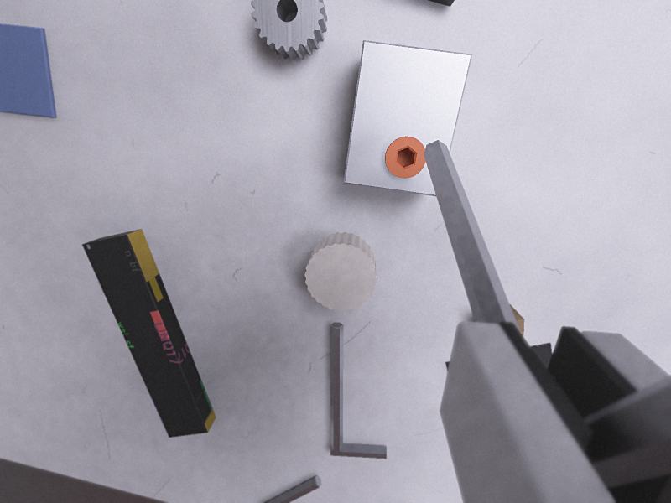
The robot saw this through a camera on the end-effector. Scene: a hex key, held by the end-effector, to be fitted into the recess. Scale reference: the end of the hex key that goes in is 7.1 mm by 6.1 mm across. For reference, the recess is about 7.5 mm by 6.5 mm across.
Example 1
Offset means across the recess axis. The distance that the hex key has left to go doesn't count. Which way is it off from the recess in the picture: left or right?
Right
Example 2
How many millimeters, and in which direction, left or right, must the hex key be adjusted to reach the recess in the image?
5 mm, left
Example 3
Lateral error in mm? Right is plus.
5 mm
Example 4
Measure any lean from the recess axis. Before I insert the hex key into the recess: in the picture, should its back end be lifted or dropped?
Lifted
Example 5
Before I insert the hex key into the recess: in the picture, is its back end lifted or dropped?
Dropped
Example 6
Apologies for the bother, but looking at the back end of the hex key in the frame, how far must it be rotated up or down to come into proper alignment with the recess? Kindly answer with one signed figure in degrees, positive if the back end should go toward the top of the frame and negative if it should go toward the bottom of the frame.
+31°
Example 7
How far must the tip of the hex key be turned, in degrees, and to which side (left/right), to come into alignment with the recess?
4 degrees, right
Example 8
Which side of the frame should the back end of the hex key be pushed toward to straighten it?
Left
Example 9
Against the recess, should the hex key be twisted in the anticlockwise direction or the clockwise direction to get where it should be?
clockwise
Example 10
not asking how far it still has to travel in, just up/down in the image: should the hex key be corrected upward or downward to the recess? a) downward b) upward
a
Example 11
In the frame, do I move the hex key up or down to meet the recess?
down
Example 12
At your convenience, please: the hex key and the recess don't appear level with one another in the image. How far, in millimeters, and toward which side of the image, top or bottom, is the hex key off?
Toward the top, 3 mm
